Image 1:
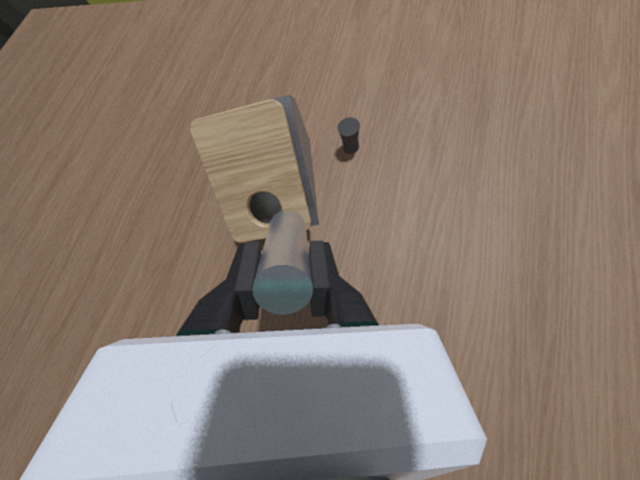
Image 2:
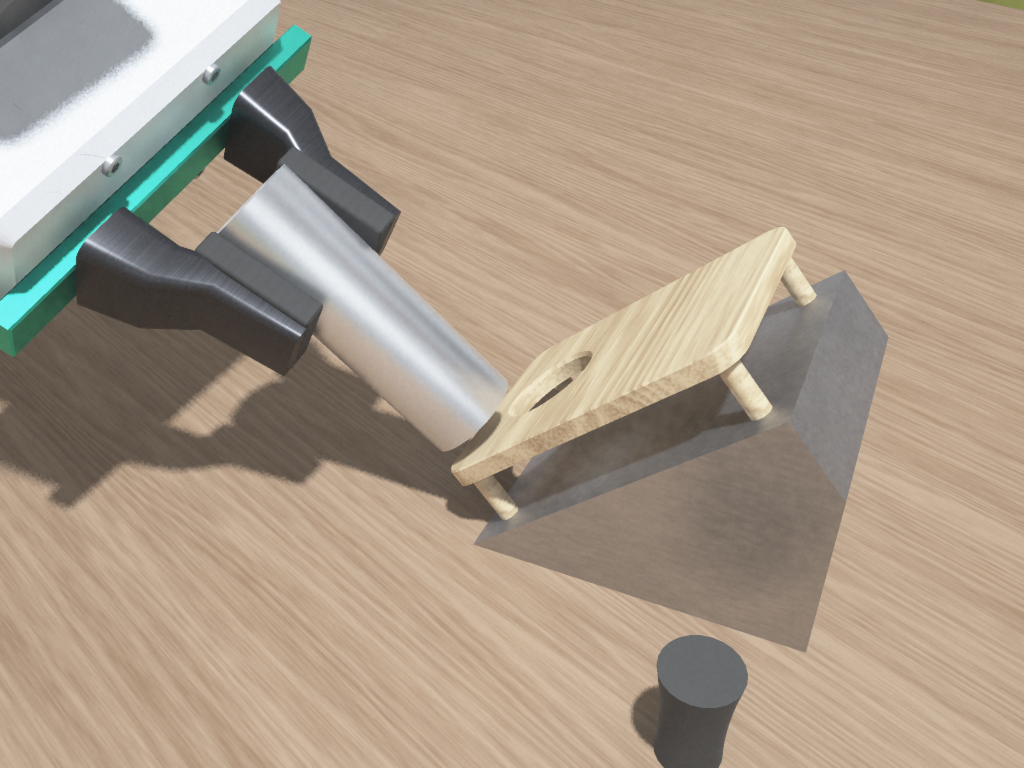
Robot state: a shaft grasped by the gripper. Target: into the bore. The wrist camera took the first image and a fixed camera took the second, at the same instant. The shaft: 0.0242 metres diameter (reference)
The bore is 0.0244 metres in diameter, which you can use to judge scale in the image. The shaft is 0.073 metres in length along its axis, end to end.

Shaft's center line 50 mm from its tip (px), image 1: (285, 262)
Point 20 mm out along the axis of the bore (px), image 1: (254, 218)
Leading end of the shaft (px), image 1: (287, 227)
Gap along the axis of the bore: 6.6 mm
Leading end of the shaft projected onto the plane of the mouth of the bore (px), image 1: (289, 223)
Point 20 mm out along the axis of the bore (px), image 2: (502, 320)
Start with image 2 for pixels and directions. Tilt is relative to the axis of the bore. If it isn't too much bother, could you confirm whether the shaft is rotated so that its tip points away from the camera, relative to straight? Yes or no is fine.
Yes
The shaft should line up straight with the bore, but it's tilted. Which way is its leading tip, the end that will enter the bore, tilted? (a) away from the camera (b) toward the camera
a
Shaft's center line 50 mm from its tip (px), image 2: (323, 273)
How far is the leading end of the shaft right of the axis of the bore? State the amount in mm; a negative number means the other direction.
-20.0
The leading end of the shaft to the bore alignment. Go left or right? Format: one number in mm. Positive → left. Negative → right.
-20.0
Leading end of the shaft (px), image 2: (472, 413)
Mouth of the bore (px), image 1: (264, 209)
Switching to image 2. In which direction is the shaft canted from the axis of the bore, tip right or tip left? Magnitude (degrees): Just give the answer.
Right, 8 degrees
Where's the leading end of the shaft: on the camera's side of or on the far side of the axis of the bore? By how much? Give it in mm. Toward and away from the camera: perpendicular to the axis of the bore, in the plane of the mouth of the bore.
Camera's side, 2.6 mm
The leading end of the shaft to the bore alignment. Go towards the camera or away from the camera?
Away
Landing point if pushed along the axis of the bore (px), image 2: (488, 433)
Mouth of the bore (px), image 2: (549, 383)
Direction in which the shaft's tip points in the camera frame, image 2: [0.68, 0.66, 0.32]
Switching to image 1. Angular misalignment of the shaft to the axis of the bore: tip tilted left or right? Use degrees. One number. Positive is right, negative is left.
-10
